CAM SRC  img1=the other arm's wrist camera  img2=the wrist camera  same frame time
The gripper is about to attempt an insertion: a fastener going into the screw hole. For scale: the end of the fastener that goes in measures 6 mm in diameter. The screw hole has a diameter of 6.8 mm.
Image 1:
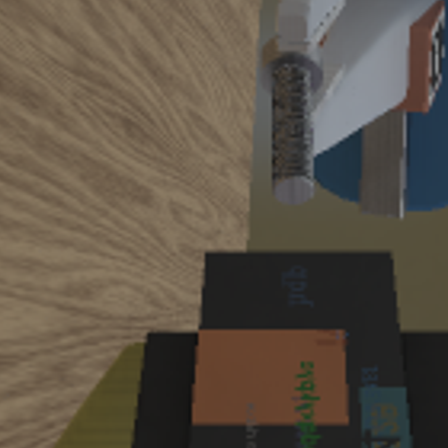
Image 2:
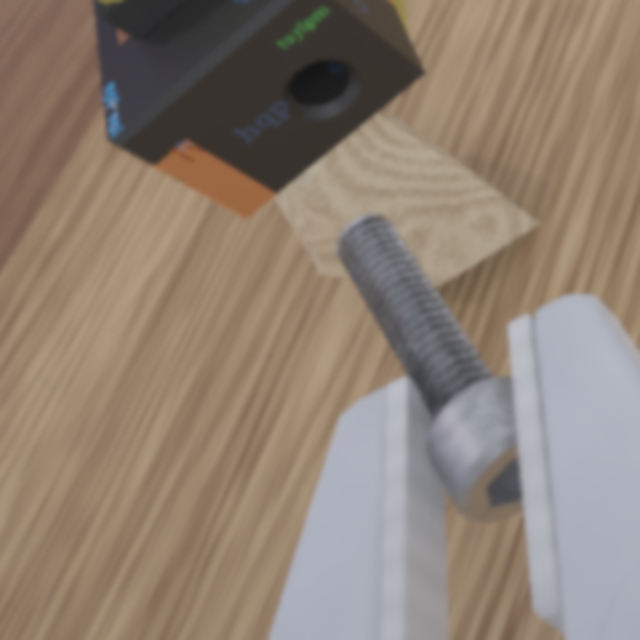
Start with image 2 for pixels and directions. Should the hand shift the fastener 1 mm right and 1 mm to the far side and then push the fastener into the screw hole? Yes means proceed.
No. Tilt the fastener's rear end 10 deg left and 5 deg to the far side, pivoting on its tip. Then make that move, and slide it straight in.
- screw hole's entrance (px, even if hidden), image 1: x=282, y=299
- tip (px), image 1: x=293, y=191
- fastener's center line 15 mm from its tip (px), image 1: x=292, y=112
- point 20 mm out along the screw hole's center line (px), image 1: x=282, y=196
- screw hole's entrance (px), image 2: x=322, y=90
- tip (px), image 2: x=363, y=237
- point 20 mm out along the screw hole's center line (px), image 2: x=370, y=230
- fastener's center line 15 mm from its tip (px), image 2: x=438, y=356
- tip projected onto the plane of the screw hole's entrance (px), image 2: x=312, y=85
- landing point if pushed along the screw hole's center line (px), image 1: x=293, y=300
